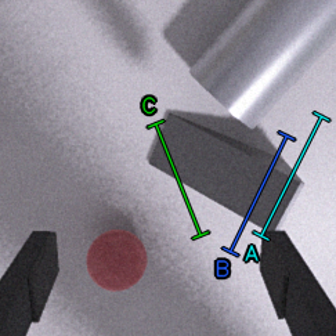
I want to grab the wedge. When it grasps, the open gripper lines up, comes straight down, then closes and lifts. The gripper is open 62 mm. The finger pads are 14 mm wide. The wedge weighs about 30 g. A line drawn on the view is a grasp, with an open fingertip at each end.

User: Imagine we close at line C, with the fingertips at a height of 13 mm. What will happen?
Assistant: It slips out of the fingers as they lift.
